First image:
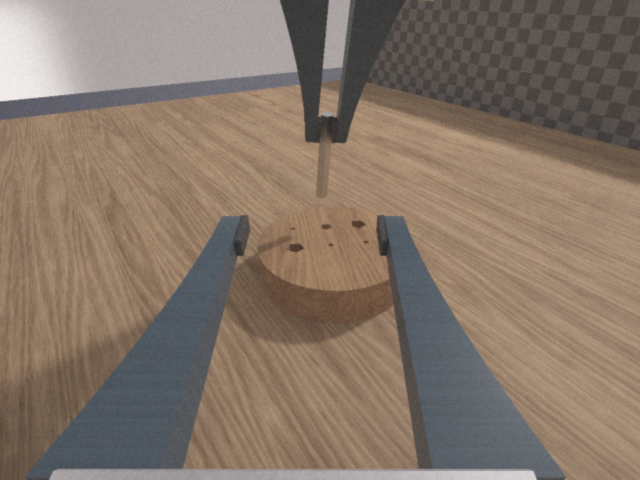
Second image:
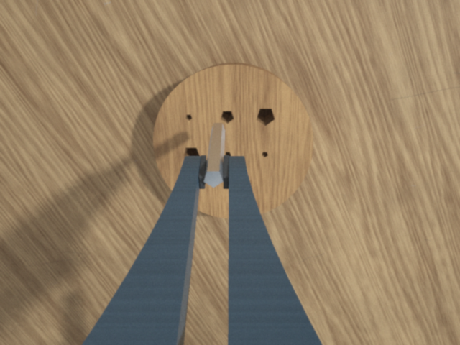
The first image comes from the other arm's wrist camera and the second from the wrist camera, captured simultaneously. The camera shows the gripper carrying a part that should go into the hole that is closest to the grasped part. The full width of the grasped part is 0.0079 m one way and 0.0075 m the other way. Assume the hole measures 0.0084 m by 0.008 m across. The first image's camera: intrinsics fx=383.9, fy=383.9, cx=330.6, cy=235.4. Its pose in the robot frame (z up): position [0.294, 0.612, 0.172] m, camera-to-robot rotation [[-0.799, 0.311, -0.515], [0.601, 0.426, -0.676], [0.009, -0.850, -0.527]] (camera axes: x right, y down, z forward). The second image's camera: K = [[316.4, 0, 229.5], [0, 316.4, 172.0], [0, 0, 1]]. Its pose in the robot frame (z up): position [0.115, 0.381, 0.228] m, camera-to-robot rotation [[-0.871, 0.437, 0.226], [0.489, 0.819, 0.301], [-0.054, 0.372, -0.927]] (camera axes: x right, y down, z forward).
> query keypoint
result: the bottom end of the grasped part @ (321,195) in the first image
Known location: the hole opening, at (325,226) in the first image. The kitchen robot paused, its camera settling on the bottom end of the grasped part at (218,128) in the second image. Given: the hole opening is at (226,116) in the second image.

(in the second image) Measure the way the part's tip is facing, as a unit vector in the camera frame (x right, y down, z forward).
[0.00, -0.47, 0.88]
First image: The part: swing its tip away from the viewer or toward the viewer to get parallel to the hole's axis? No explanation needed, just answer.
Toward
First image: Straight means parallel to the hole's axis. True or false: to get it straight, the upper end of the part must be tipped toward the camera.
False
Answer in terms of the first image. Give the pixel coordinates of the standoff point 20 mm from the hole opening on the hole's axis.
(325,202)
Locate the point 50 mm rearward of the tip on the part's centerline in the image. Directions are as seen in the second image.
(214,169)
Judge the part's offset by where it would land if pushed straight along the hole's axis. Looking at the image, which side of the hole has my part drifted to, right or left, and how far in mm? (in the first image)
Left, 3 mm
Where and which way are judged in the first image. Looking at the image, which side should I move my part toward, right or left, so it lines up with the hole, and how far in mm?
Right, 3 mm
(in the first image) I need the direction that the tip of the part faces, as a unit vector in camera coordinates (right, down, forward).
[-0.08, 0.79, 0.61]
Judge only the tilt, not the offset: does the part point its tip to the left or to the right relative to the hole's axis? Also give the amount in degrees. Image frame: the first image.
Left, 4°
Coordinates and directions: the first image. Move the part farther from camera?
Yes
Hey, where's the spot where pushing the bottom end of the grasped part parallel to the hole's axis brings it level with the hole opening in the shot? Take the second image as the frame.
(221,118)
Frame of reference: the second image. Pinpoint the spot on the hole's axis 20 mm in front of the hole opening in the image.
(224,124)
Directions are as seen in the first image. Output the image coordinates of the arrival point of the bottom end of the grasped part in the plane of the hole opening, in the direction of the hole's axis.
(321,227)
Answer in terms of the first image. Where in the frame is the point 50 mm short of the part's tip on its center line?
(326,127)
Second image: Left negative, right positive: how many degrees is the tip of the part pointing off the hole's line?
-3°
